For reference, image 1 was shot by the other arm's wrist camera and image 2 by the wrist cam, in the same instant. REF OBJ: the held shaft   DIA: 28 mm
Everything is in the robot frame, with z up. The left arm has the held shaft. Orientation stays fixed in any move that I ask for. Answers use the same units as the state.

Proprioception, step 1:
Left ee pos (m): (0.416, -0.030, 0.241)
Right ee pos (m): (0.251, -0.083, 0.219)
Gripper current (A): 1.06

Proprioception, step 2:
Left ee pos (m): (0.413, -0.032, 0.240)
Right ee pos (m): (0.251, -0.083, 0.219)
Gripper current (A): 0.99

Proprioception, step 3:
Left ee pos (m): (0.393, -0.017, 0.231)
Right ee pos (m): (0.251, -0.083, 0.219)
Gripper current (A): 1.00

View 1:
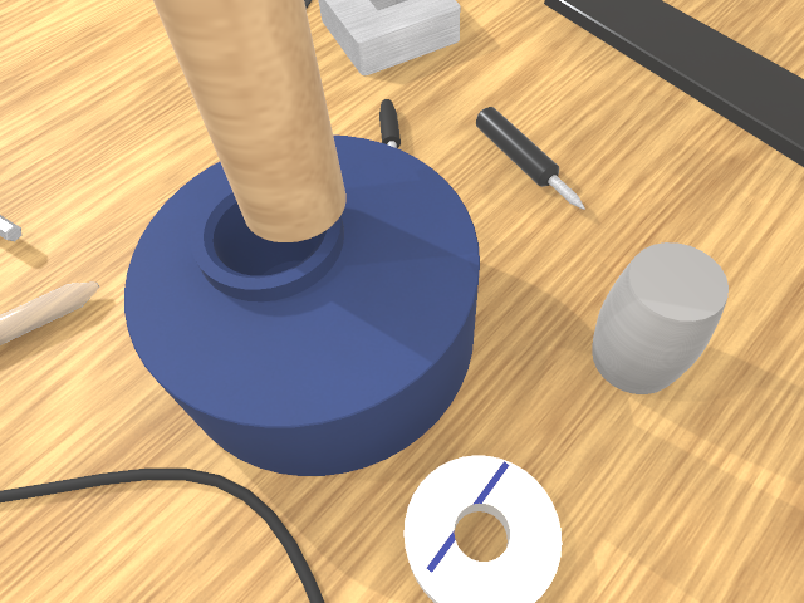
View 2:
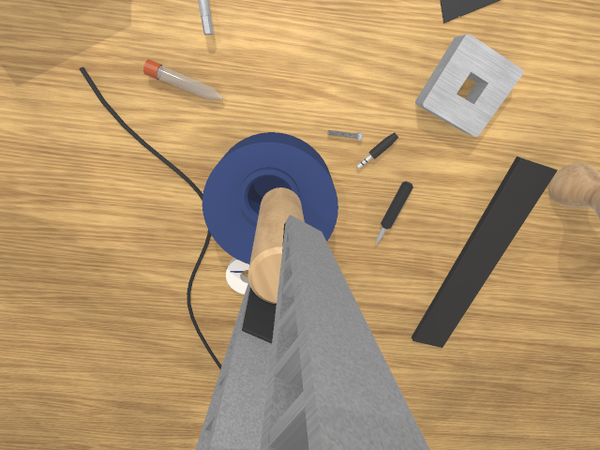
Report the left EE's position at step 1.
(0.416, -0.030, 0.241)
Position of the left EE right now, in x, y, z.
(0.393, -0.017, 0.231)
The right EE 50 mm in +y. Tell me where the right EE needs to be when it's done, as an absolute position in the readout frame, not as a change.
(0.251, -0.033, 0.219)
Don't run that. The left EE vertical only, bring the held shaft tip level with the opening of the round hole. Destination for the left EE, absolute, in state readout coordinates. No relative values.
(0.393, -0.017, 0.228)
